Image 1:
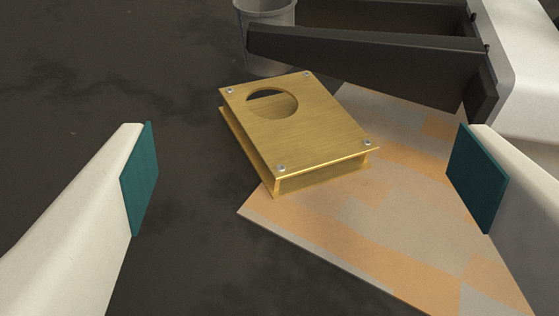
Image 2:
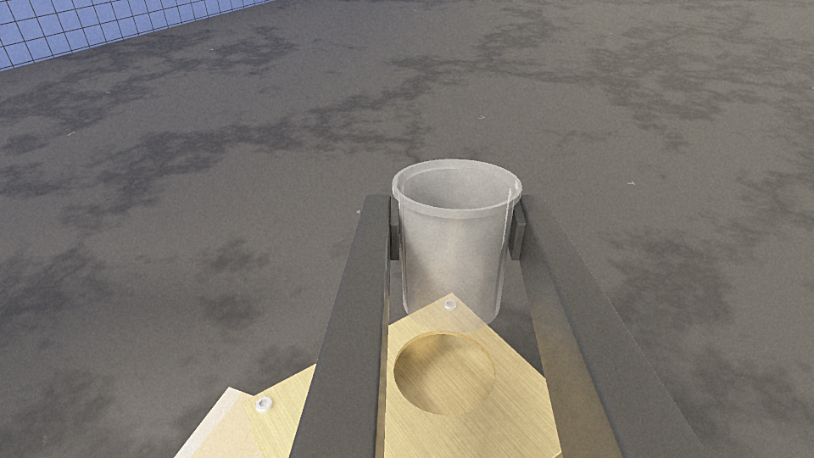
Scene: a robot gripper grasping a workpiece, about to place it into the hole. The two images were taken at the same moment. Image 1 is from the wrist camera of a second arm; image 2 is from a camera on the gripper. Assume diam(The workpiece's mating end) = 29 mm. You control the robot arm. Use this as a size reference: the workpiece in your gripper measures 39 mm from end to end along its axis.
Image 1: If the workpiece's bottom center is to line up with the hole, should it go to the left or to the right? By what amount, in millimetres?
Right, 3.8 mm

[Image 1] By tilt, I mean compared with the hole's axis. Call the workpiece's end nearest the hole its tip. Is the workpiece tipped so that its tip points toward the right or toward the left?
Its tip points toward the right.

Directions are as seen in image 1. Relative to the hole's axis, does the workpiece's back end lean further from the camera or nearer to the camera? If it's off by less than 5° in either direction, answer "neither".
neither

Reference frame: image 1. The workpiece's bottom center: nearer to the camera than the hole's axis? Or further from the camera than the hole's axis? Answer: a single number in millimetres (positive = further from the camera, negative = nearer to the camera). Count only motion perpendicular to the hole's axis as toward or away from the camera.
1.4

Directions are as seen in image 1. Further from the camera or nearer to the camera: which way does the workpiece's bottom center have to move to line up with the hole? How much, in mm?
Nearer, 1.4 mm
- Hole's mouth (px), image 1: x=272, y=102
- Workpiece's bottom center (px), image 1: x=269, y=62
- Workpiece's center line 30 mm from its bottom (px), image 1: x=265, y=14
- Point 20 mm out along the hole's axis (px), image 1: x=274, y=75
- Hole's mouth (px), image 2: x=444, y=369
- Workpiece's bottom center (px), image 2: x=451, y=301
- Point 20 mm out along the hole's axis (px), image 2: x=447, y=328
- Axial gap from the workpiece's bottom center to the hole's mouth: 27.7 mm
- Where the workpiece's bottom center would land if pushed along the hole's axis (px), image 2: x=446, y=359
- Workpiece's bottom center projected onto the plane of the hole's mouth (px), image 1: x=266, y=100
